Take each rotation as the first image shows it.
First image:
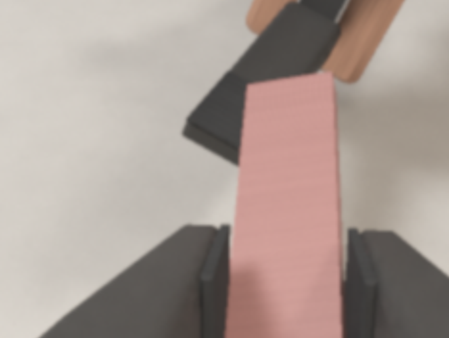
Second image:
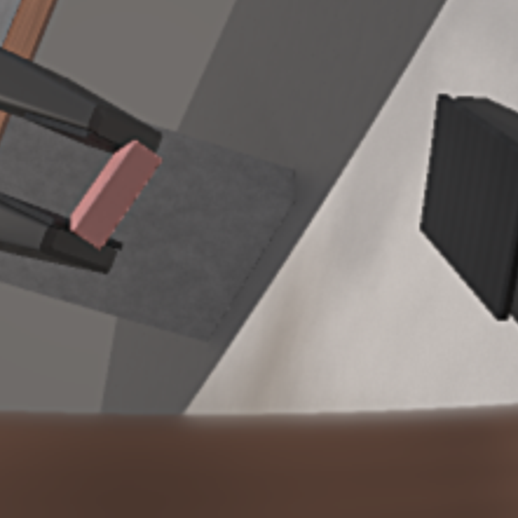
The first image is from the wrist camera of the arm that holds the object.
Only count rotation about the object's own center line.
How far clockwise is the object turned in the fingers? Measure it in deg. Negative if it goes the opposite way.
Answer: -13

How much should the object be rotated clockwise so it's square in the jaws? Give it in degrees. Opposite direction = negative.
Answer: +13

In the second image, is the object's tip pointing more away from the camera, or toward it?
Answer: Toward
